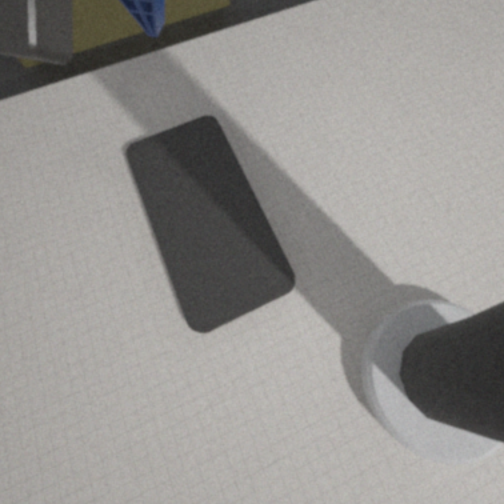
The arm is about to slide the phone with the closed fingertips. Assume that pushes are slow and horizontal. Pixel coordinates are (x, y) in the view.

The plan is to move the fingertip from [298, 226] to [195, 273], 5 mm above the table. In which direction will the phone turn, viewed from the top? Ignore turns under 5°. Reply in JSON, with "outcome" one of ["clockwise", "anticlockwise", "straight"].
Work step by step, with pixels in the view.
In the view, it goes mostly left.
The center of mass is at [205, 212].
The push's line passes below the center of mass.
Pushing left, below the center of mass, turns it clockwise.
Answer: {"outcome": "clockwise"}
